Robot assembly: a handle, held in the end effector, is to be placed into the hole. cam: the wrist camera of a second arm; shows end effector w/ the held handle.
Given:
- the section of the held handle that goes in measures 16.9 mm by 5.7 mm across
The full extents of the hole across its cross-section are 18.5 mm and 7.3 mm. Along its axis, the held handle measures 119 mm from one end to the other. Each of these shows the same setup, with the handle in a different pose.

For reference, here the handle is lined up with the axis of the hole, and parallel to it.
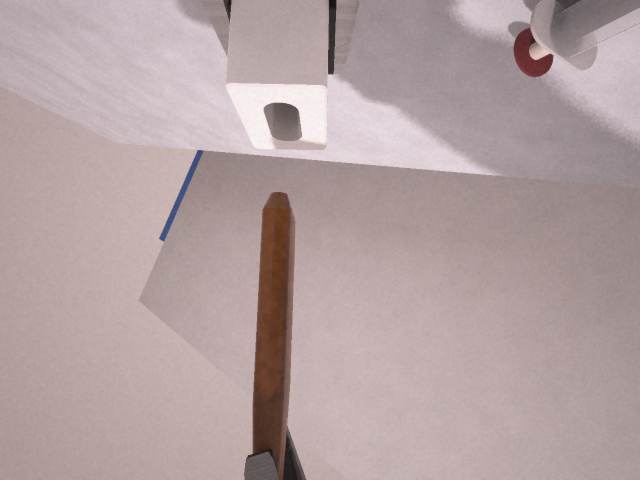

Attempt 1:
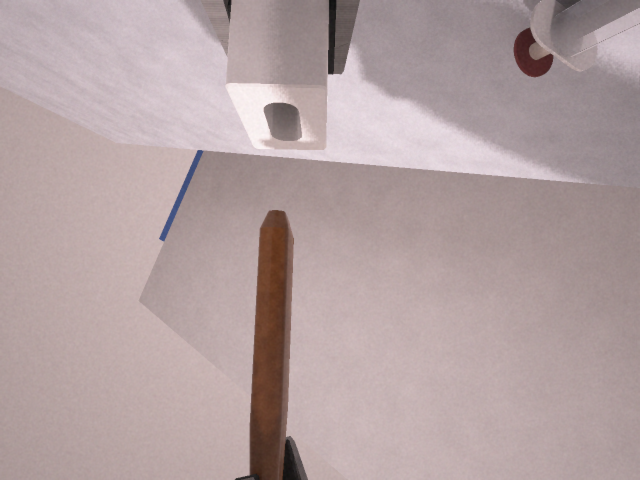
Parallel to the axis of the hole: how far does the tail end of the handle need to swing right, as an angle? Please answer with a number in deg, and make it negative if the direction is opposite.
0.0
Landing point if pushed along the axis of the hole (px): (282, 122)

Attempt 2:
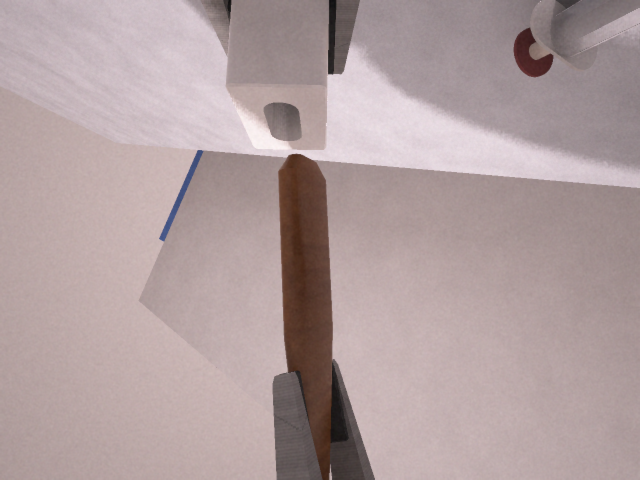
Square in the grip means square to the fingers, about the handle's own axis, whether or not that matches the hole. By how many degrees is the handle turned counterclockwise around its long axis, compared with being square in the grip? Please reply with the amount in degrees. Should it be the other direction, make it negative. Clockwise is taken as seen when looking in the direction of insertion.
0.1
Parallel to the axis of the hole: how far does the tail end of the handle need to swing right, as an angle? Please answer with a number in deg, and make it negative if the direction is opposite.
-4.2
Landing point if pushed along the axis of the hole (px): (303, 134)

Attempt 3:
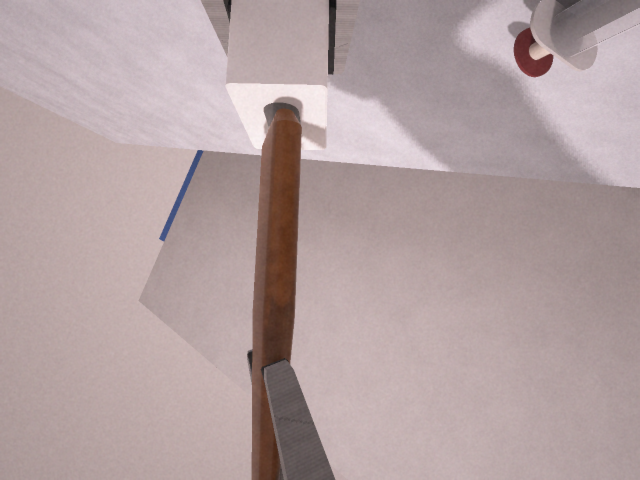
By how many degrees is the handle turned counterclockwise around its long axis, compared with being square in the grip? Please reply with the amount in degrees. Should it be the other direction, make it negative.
0.0
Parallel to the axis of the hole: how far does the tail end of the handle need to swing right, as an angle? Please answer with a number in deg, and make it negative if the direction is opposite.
0.2
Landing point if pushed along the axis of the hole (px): (281, 113)

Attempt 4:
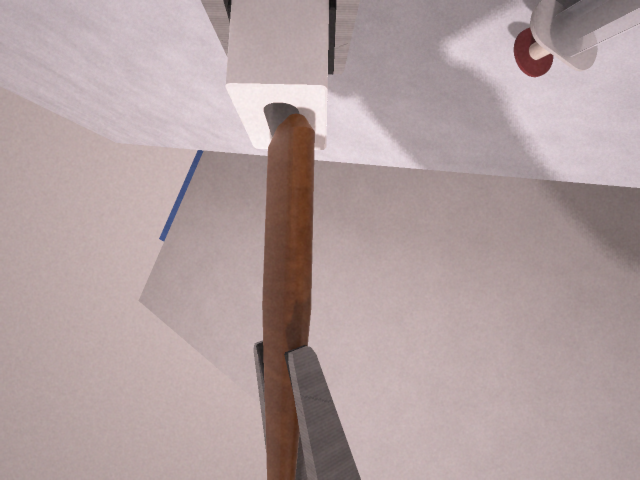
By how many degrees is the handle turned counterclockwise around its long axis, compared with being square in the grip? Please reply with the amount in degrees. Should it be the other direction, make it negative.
0.1
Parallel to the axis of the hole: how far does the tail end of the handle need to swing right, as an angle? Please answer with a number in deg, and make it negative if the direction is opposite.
-0.5
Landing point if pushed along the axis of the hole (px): (290, 121)

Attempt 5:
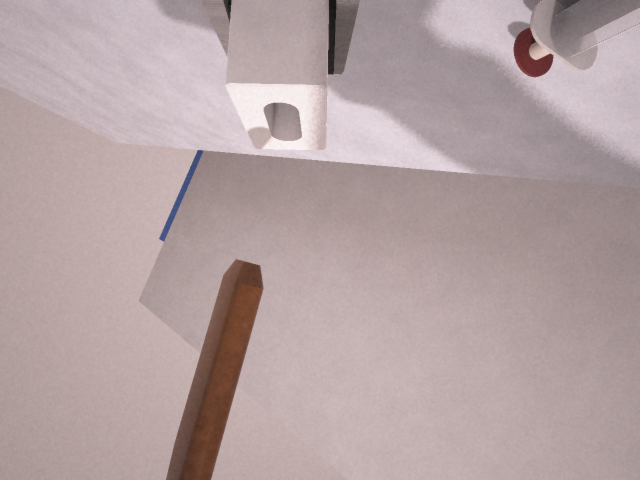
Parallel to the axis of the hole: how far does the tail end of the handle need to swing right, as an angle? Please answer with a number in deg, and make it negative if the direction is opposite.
12.6
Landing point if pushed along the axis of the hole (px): (255, 122)

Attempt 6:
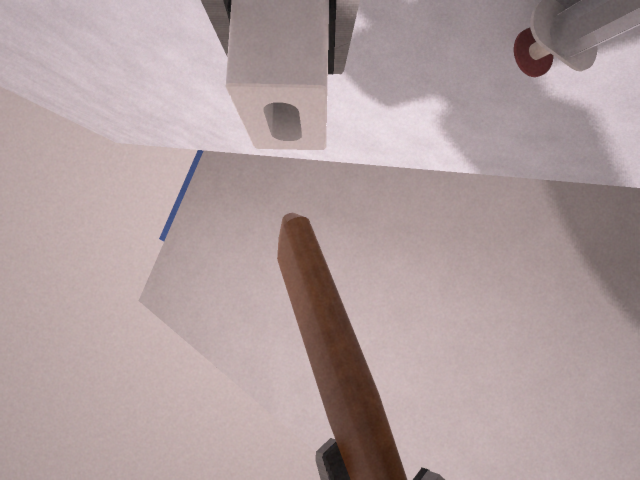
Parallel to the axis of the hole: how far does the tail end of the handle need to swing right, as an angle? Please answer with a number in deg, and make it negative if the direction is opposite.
-17.4
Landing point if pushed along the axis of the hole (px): (291, 133)

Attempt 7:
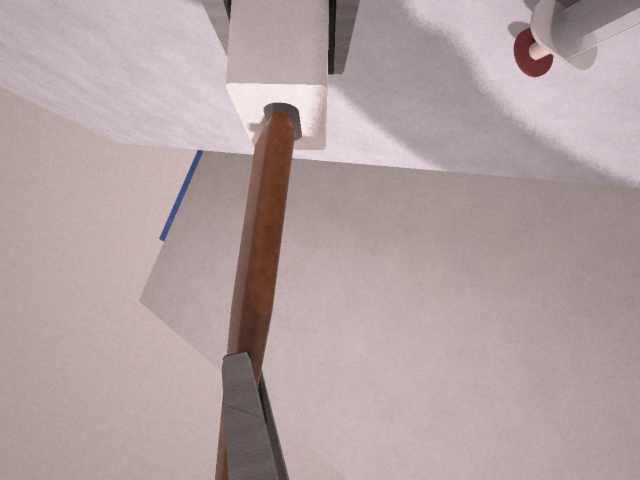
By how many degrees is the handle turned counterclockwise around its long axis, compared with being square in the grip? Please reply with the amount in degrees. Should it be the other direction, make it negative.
-14.7
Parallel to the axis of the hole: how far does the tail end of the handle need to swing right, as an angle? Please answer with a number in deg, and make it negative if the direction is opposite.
4.9
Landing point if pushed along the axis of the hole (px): (276, 119)
